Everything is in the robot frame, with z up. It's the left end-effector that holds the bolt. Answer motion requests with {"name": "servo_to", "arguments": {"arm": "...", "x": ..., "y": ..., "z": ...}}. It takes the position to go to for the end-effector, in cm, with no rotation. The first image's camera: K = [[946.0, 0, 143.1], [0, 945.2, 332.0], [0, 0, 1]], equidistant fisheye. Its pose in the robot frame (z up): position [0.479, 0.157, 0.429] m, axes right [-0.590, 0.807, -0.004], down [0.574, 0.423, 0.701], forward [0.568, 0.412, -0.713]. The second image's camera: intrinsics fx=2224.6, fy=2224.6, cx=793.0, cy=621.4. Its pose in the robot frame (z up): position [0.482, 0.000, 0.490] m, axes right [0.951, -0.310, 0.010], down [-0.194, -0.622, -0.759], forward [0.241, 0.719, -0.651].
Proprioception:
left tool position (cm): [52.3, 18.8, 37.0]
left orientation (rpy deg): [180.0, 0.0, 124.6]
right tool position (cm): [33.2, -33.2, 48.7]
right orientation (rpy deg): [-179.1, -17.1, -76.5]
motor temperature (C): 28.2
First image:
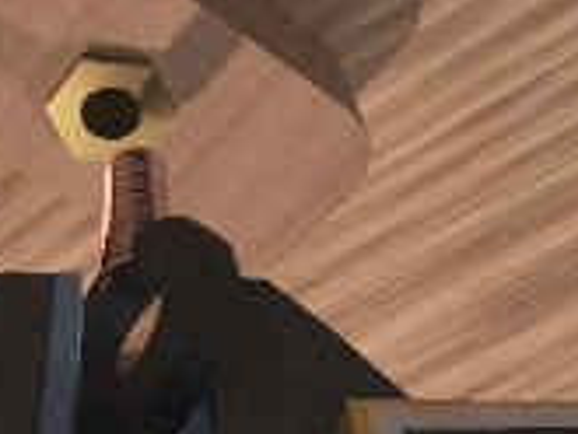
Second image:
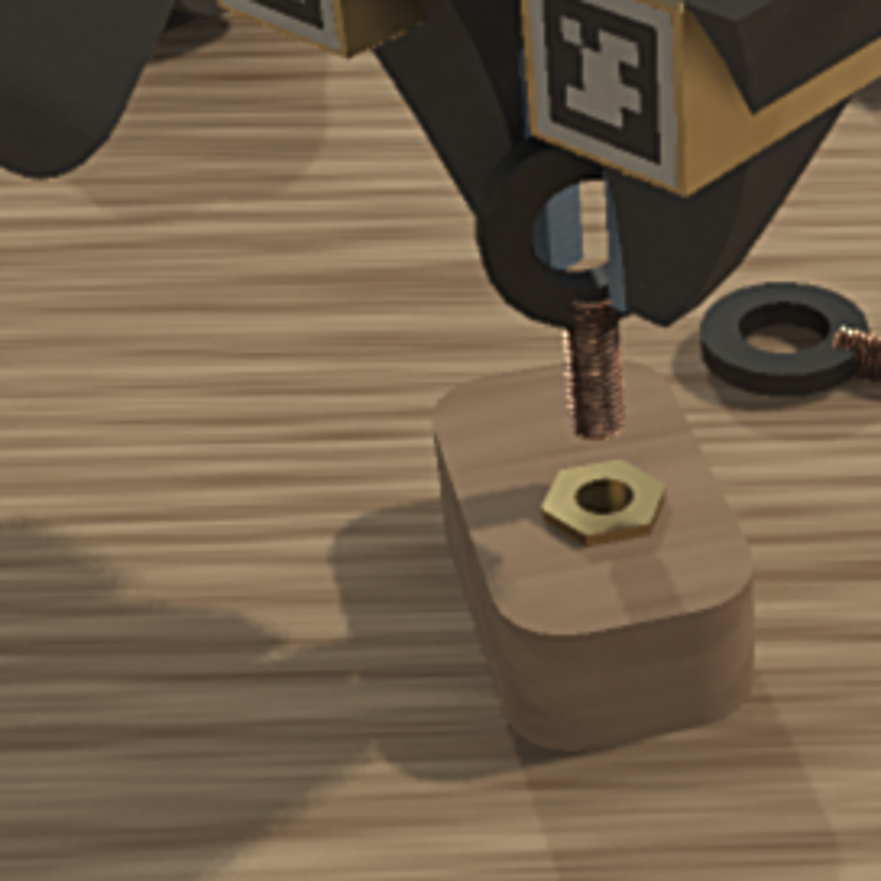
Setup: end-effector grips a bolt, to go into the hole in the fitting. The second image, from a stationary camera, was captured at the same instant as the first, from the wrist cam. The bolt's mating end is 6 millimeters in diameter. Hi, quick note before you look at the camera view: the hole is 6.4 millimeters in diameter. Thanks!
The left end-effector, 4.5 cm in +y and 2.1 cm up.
{"name": "servo_to", "arguments": {"arm": "left", "x": 52.3, "y": 23.3, "z": 39.1}}

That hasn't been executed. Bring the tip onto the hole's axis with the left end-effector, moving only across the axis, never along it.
{"name": "servo_to", "arguments": {"arm": "left", "x": 52.3, "y": 18.4, "z": 37.0}}
